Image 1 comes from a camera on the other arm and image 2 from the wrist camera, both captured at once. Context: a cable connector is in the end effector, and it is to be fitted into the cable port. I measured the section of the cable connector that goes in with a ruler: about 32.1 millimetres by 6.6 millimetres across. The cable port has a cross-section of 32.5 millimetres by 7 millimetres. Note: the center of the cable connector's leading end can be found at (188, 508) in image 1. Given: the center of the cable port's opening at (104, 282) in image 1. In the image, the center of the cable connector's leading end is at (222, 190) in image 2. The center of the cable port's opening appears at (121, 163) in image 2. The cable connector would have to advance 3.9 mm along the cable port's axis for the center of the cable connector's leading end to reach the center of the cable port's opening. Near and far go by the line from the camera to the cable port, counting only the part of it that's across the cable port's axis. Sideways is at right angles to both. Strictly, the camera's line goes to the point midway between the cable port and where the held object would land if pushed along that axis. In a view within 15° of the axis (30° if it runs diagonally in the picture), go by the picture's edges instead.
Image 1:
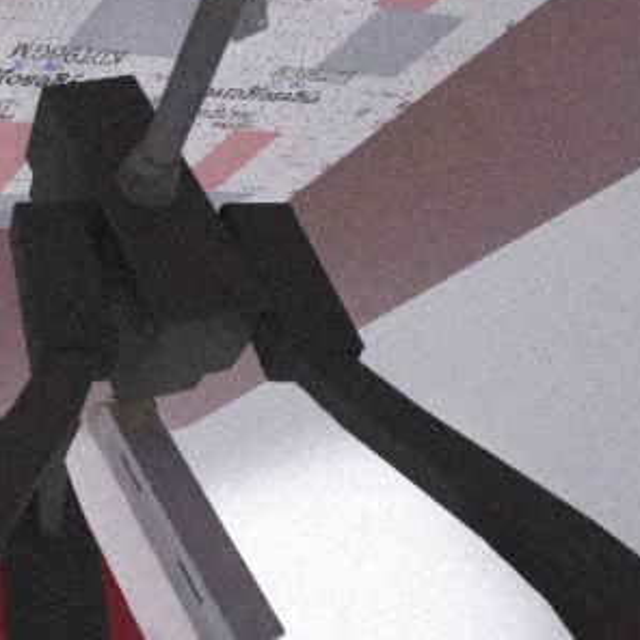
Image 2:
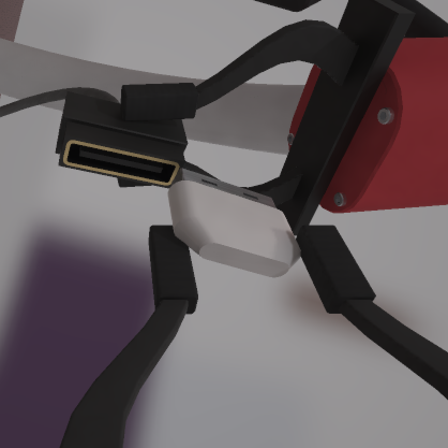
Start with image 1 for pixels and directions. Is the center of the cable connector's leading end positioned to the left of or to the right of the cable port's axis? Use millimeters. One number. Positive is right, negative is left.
+23.8
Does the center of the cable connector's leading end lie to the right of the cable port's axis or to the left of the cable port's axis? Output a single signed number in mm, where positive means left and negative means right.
-23.8
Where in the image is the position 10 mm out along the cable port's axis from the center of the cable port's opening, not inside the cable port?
(89, 316)
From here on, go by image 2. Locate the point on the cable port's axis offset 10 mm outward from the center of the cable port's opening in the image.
(122, 184)
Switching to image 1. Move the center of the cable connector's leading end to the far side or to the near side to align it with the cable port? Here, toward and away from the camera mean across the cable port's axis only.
far side
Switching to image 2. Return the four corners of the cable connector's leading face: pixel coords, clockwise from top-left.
(180, 167), (272, 197), (260, 212), (170, 183)
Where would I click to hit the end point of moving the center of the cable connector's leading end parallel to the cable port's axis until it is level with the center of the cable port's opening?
(219, 182)
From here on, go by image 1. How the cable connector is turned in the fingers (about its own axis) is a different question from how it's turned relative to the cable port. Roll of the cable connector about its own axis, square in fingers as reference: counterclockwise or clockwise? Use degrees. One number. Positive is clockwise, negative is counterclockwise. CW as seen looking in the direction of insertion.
+21
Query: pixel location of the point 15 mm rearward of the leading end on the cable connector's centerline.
(156, 544)
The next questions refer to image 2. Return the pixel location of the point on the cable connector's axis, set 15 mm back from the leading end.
(233, 225)
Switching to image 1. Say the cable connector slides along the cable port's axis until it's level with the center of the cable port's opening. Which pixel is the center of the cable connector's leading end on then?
(197, 497)
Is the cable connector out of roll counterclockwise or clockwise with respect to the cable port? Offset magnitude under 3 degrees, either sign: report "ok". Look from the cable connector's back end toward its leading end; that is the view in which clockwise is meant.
clockwise
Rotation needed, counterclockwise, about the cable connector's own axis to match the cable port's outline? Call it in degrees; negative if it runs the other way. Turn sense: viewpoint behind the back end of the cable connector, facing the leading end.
+7
